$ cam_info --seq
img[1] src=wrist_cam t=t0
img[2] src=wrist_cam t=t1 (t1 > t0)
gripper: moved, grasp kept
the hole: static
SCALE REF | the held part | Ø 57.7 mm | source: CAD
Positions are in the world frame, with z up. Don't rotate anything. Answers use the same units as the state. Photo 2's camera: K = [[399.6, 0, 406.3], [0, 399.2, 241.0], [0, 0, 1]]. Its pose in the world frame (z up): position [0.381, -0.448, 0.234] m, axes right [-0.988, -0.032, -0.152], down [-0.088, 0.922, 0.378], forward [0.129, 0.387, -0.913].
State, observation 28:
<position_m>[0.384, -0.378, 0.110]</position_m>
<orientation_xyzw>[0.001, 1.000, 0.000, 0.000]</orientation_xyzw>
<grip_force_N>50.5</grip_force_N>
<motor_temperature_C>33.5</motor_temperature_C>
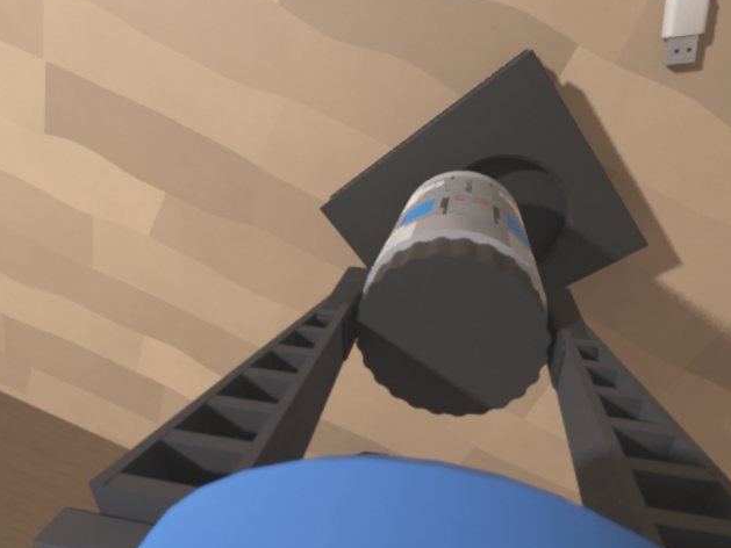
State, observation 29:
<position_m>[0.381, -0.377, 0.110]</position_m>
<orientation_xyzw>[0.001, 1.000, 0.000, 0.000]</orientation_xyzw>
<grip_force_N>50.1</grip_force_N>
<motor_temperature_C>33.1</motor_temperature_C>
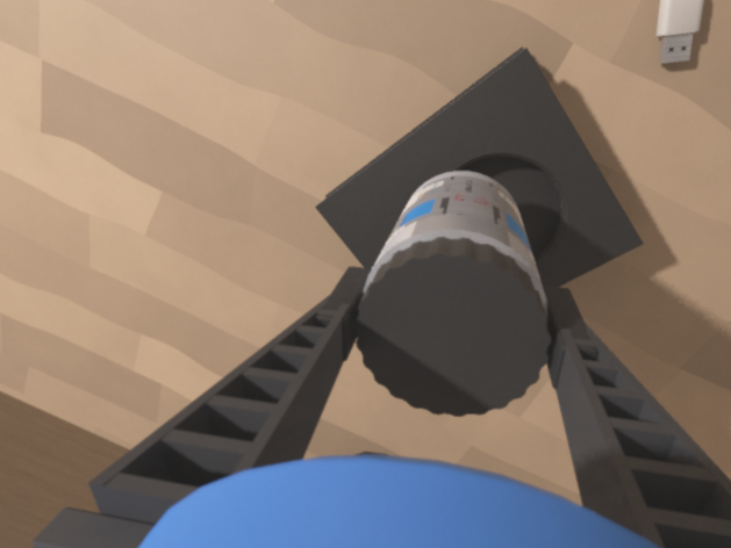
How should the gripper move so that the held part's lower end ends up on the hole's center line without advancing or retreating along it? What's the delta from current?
[-0.019, 0.000, 0.000]
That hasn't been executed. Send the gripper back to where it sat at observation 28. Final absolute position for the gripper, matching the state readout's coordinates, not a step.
[0.384, -0.378, 0.110]
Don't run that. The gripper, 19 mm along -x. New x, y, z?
[0.362, -0.377, 0.110]
